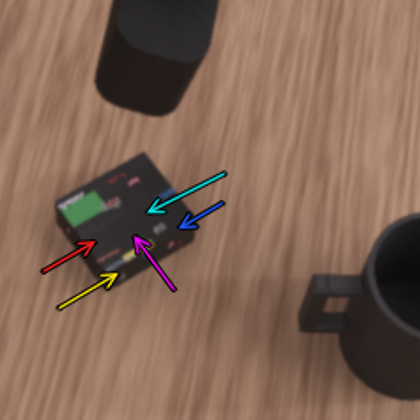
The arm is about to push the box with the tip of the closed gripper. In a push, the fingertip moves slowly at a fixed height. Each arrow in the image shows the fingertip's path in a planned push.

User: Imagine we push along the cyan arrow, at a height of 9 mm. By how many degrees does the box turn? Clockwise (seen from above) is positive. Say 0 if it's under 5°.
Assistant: 0
